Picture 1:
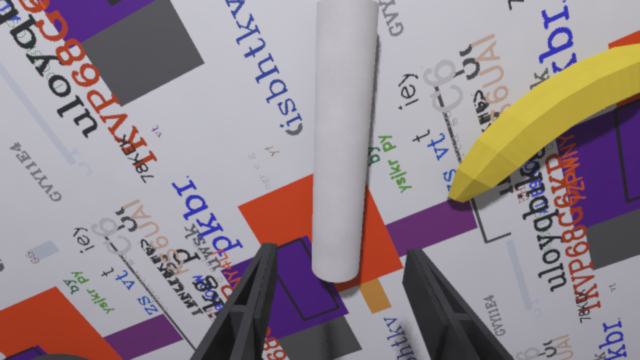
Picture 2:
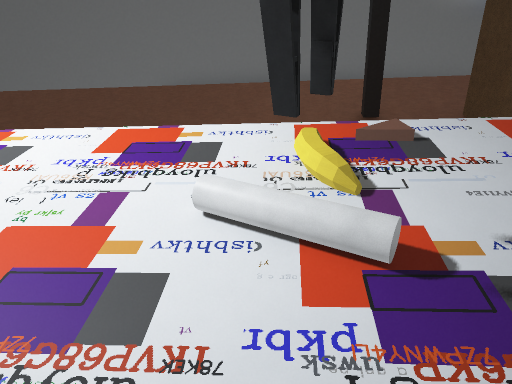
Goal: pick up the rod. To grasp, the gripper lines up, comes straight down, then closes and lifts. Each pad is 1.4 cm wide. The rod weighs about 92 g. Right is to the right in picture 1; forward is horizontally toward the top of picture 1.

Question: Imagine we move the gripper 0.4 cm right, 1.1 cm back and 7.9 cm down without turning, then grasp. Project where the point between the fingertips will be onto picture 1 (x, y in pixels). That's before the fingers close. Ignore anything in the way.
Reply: [339, 198]

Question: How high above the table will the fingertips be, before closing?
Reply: 1.7 cm

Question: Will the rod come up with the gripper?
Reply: Yes
